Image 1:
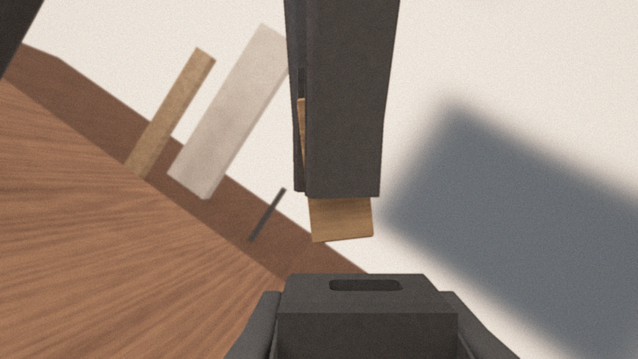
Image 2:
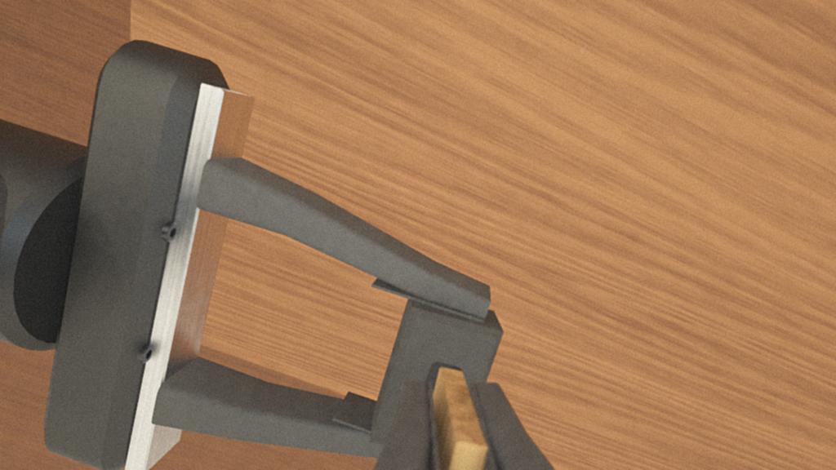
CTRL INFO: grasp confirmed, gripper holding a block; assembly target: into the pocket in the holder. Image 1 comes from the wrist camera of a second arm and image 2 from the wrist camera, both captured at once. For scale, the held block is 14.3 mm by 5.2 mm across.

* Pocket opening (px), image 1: (365, 285)
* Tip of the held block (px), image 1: (342, 238)
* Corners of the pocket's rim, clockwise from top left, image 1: (328, 279), (397, 279), (404, 290), (329, 290)
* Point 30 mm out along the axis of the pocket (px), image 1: (366, 158)
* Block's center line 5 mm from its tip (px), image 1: (340, 217)
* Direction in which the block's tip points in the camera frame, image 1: [0.11, 0.99, 0.09]
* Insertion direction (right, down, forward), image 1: [0.00, 1.00, 0.07]
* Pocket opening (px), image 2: (438, 395)
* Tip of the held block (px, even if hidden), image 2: (443, 399)
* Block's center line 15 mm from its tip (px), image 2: (450, 432)
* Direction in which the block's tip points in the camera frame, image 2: [-0.04, -0.11, 0.99]
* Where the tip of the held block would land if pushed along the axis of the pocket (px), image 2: (440, 374)
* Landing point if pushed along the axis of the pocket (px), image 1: (342, 286)
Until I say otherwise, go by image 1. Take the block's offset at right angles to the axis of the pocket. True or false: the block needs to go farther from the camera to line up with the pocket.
True
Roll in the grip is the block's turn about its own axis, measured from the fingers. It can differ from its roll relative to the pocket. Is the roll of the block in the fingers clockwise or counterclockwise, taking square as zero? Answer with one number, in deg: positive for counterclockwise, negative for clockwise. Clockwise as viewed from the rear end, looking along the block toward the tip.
-12.0
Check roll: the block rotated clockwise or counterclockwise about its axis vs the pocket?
Counterclockwise
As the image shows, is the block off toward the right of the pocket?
No
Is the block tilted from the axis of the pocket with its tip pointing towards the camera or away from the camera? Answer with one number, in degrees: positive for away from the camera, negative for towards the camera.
1.3
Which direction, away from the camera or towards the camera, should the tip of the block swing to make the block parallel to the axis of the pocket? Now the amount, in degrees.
Towards, 1.3°
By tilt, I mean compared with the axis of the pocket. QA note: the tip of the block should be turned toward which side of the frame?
Left
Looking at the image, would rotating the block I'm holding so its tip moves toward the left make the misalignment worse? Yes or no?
No
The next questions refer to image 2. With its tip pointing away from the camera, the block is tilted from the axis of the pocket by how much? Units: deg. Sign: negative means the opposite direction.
5.9
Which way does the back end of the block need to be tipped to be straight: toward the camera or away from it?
The back end needs to be tipped away from the camera.
